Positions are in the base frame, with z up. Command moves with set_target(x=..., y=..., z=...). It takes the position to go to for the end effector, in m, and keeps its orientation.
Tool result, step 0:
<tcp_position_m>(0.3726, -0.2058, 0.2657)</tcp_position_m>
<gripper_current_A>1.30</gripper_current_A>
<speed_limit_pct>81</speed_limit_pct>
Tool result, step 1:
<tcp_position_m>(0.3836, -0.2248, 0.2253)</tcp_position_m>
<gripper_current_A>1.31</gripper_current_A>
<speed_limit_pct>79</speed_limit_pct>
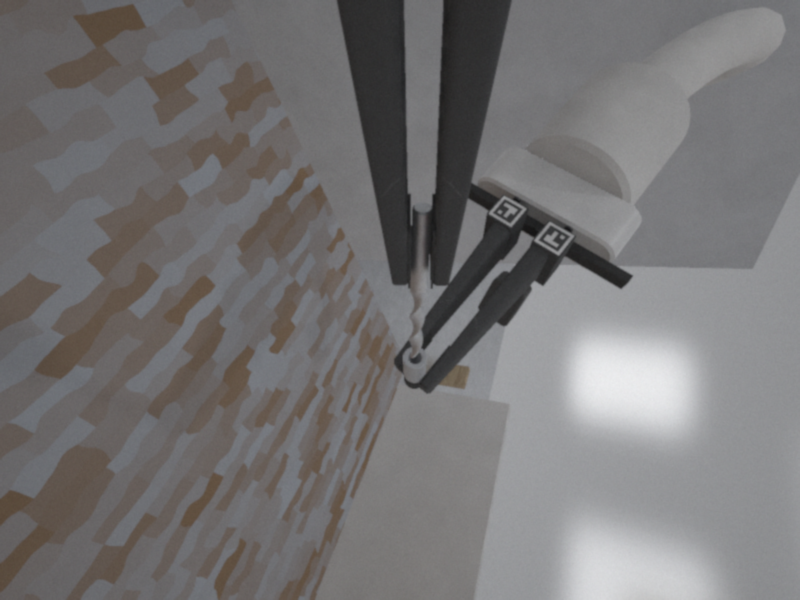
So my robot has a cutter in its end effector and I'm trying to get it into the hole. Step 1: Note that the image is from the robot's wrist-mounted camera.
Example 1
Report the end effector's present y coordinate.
-0.2248
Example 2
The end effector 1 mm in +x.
set_target(x=0.3846, y=-0.2248, z=0.2253)
